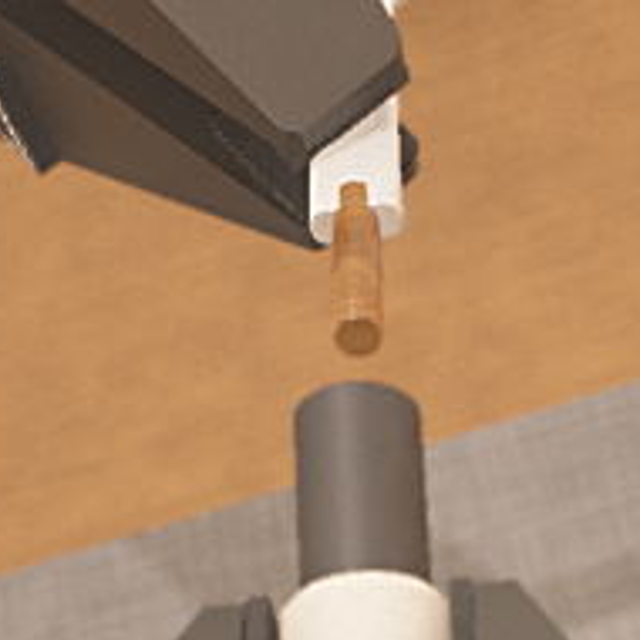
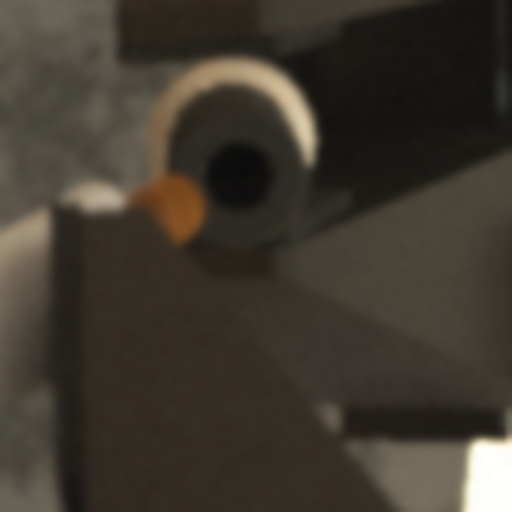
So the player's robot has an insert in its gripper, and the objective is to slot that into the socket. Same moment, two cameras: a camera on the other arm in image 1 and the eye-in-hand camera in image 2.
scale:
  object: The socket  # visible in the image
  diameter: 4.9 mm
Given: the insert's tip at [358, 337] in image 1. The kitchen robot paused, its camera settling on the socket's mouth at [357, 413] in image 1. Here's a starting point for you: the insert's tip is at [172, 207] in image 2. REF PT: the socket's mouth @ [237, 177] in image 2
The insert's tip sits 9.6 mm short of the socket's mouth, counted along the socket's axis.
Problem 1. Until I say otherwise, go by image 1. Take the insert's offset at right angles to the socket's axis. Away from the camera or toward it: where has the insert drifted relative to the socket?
Away from it
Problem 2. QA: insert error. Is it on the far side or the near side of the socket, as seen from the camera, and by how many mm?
Far side, 5 mm
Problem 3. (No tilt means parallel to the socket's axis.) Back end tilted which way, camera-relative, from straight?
Away from the camera.
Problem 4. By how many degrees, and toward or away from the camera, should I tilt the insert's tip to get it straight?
16.4 degrees, away from the camera.
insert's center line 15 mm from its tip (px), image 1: [356, 221]
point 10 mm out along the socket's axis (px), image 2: [243, 199]
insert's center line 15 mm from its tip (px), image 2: [99, 256]
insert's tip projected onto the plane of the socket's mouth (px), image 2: [172, 185]
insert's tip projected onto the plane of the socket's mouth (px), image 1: [363, 442]
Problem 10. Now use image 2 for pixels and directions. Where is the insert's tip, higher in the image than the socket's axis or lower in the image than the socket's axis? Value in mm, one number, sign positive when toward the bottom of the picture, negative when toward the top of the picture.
1
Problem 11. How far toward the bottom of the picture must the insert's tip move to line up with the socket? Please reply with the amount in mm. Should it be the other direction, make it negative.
-1
